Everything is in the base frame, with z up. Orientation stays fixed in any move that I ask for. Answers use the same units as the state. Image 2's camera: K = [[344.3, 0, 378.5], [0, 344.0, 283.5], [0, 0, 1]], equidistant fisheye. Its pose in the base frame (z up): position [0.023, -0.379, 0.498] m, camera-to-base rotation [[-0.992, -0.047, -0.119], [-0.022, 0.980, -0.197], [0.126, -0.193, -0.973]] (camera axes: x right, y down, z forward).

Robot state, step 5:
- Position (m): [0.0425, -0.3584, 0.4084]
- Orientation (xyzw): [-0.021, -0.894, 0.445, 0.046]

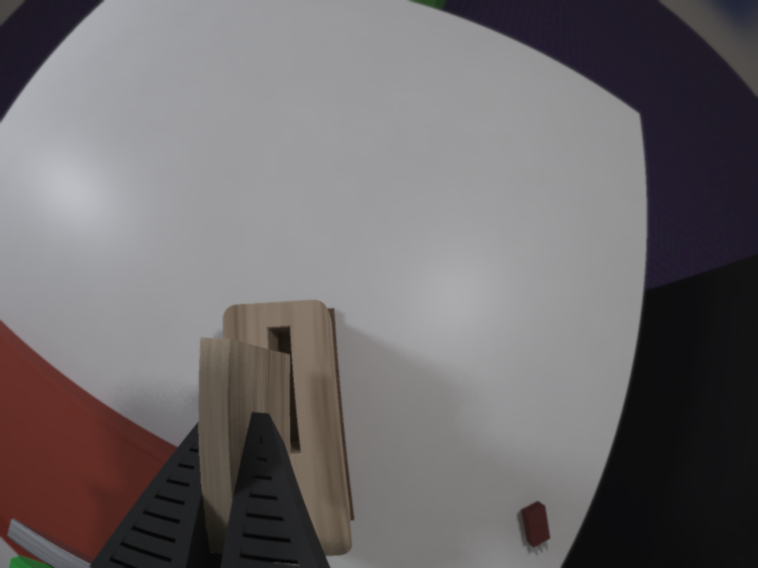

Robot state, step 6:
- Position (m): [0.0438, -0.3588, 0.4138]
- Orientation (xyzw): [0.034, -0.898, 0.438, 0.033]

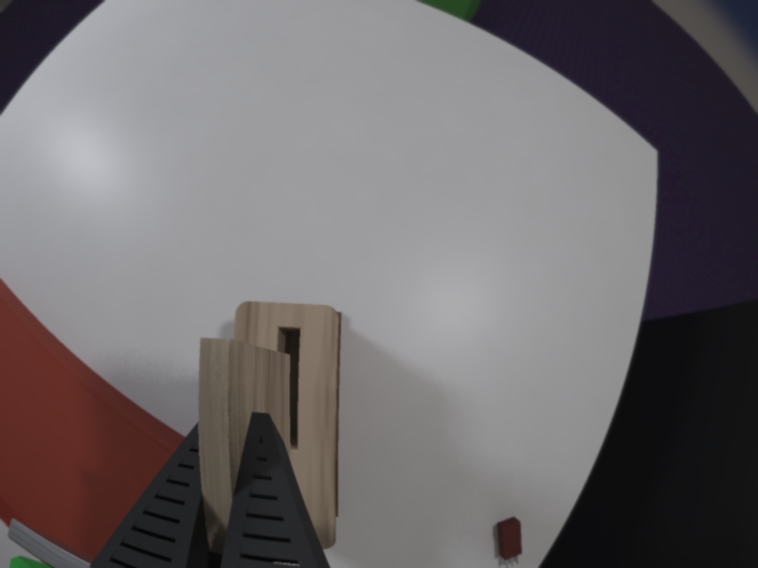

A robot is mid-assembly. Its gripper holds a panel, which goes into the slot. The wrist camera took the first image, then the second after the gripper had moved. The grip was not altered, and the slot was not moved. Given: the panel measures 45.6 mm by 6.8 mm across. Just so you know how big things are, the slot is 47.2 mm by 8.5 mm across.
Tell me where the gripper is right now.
[0.0438, -0.3588, 0.4138]
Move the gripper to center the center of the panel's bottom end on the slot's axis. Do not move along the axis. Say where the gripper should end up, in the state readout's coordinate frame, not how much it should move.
[0.0434, -0.3680, 0.4138]
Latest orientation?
[0.034, -0.898, 0.438, 0.033]
